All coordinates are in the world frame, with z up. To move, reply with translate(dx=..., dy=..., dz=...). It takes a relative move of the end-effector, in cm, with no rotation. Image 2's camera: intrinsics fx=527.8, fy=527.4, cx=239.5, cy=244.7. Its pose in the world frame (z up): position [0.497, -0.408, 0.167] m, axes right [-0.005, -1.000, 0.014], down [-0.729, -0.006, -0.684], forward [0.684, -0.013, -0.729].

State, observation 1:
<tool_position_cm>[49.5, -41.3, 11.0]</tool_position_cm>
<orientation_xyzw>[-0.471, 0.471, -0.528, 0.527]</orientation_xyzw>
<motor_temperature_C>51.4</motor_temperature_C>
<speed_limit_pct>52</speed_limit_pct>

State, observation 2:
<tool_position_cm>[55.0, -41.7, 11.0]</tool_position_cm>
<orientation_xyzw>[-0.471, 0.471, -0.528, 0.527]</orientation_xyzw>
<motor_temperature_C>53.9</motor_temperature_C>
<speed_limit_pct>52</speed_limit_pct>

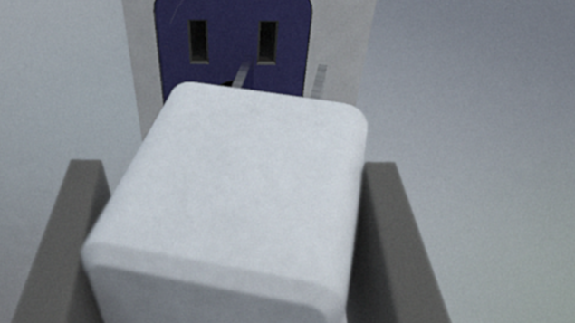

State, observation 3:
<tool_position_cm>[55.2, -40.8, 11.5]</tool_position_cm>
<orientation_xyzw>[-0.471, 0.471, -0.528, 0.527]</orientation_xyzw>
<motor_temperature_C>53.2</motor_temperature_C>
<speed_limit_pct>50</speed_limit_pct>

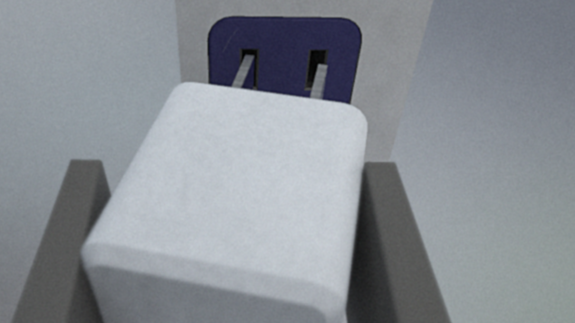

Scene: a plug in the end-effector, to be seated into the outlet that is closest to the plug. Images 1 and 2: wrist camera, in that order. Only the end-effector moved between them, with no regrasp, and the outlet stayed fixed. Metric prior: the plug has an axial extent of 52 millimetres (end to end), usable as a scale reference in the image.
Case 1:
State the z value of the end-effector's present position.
11.5 cm
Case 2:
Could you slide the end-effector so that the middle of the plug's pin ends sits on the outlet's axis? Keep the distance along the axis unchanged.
translate(dx=0.0, dy=0.0, dz=-0.3)
